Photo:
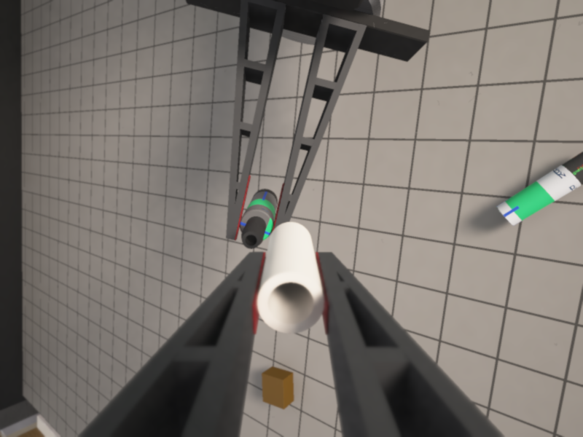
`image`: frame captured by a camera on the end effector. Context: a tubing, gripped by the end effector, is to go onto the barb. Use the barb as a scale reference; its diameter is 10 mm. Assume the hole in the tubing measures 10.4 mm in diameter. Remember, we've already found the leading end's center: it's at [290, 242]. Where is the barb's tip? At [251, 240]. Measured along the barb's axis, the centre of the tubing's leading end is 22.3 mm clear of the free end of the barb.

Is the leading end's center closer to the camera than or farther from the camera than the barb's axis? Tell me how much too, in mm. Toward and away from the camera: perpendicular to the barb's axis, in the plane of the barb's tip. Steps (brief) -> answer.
Leading end at [290, 242], barb at [251, 240]
Gap along the axis ≈ 22.3 mm
Pushed straight on, it lands at [290, 225]
Its miss has a component of 21.5 px closer to the camera
Scale that way ≈ 2.26 px/mm
Offset = 21.5 / 2.26 = 9.5 mm
Final answer: closer, 9.5 mm
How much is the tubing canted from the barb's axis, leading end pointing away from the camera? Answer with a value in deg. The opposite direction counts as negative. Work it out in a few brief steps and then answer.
Leading end at [290, 242]
30 mm back along its center line: [290, 274]
If it were straight, that would be at [290, 276]
The difference has a component of 2.1 px closer to the camera
At about 3.39 px/mm, that's 2.1 / 3.39 = 0.6 mm
Its tail end leans asin(0.6 / 30) = 1° that way, so its leading end points farther from the camera
Final answer: 1
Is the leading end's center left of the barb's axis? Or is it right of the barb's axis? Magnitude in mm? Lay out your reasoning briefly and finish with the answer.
Leading end at [290, 242], barb at [251, 240]
Gap along the axis ≈ 22.3 mm
Pushed straight on, it lands at [290, 225]
Its miss has a component of 35.9 px right
Scale that way ≈ 2.36 px/mm
Offset = 35.9 / 2.36 = 15.2 mm
Final answer: right, 15.2 mm
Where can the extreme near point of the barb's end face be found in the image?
[252, 231]
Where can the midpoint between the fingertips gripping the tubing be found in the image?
[290, 262]
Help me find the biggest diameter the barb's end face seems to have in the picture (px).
18 px
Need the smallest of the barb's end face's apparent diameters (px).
17 px
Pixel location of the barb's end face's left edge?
[242, 238]
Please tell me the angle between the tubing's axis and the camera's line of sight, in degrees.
17°
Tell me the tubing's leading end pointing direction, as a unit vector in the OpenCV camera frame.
[0.01, -0.22, 0.97]
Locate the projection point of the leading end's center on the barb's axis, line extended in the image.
[244, 259]
